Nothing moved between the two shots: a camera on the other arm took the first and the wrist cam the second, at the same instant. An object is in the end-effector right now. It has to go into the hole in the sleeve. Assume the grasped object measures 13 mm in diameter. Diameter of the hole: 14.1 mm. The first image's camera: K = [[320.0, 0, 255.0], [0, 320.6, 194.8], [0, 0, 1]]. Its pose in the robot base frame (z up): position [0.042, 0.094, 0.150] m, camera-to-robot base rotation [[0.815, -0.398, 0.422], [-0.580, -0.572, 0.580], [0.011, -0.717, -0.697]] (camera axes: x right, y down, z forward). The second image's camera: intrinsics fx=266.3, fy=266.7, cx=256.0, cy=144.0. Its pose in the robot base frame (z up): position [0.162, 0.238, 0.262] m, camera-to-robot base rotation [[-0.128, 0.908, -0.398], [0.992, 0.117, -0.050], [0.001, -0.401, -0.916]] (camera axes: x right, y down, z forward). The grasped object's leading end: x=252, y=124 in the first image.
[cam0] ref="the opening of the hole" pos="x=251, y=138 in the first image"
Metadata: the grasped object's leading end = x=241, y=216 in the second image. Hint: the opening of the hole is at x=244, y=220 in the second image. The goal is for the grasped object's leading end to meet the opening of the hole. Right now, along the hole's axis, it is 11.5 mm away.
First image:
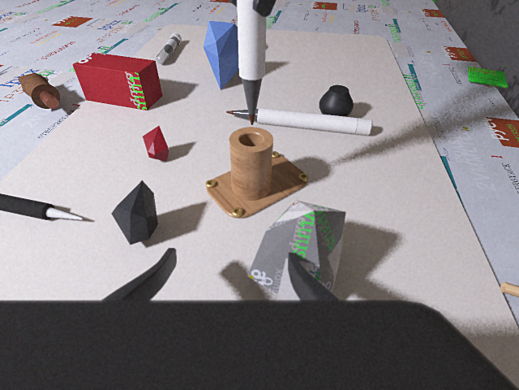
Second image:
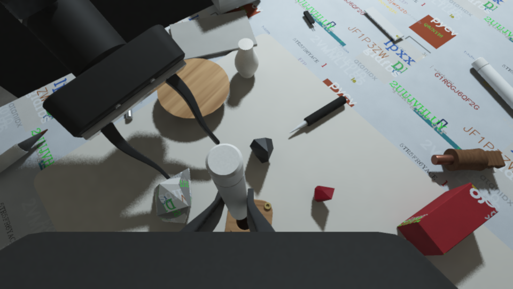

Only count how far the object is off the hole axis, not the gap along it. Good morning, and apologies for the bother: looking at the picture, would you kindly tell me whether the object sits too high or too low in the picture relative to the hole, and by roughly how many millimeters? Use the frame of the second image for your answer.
Too high, by 1 mm
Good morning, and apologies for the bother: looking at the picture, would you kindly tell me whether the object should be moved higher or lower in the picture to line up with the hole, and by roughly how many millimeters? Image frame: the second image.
Lower, by 1 mm
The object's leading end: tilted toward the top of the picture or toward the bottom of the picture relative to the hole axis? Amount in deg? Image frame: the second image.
0°
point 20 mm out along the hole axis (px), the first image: x=251, y=108
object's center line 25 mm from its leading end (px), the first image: x=252, y=81
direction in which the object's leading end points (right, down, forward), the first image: [-0.01, 0.72, 0.70]
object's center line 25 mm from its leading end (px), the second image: x=239, y=210
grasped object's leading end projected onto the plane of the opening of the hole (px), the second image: x=242, y=218
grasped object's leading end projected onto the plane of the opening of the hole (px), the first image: x=251, y=141
